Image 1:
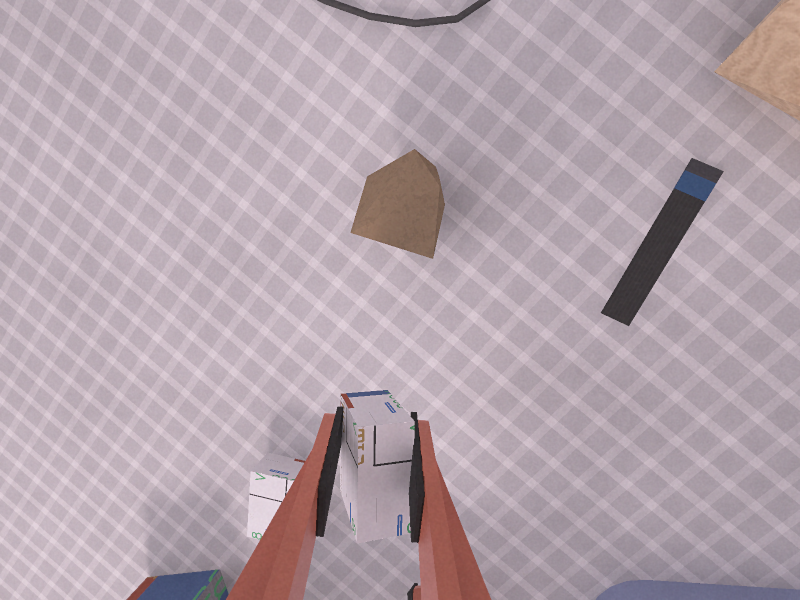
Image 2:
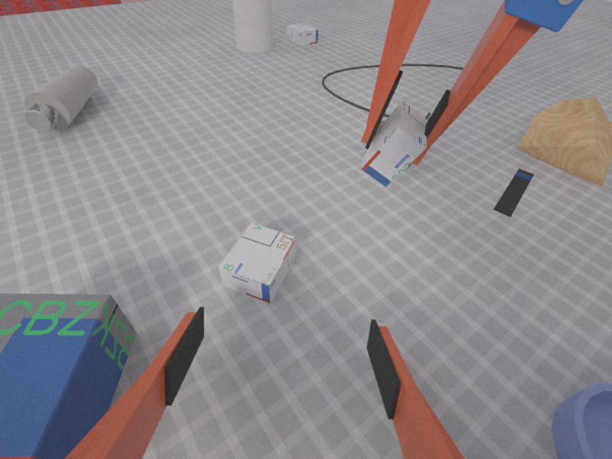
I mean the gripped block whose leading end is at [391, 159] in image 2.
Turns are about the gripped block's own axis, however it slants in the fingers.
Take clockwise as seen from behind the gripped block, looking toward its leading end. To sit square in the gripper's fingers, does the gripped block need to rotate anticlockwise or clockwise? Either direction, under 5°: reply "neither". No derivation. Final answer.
clockwise
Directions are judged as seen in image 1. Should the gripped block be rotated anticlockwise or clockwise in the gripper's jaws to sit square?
clockwise
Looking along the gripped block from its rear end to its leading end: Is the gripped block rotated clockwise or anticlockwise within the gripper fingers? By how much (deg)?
16° anticlockwise
